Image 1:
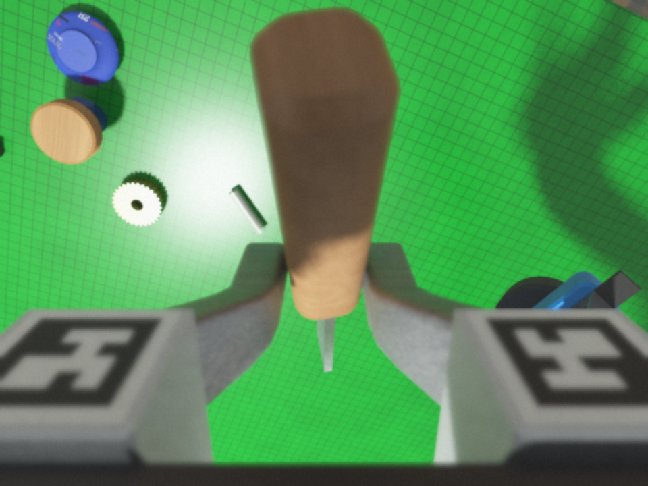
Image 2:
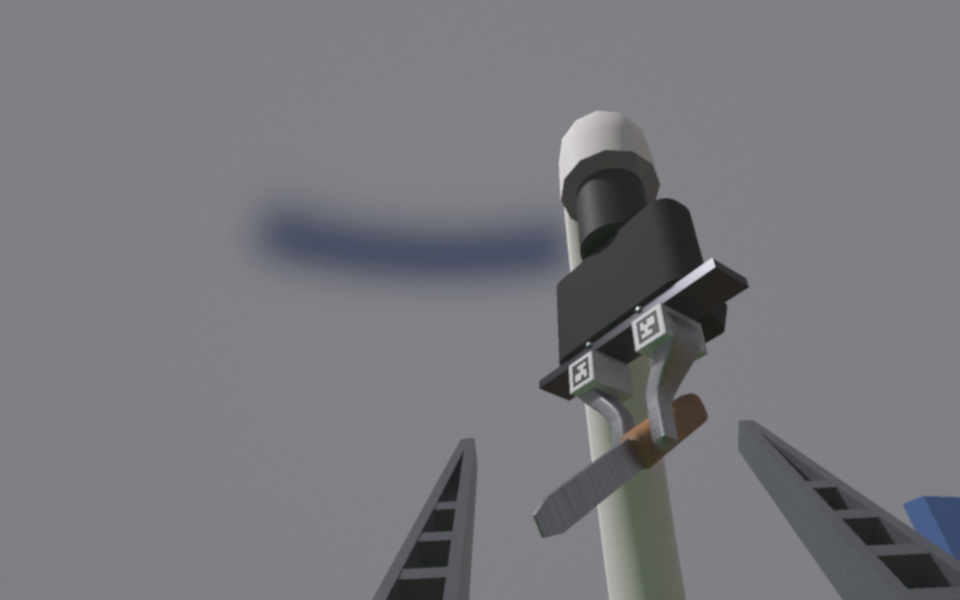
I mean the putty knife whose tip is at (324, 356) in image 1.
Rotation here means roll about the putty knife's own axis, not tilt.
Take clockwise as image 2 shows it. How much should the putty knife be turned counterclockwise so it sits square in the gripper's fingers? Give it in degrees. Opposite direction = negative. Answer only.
10.7
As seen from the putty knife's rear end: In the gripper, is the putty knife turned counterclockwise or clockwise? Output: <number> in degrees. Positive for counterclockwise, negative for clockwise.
10.7
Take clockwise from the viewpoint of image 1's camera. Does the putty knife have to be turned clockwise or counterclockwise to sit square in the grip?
Clockwise
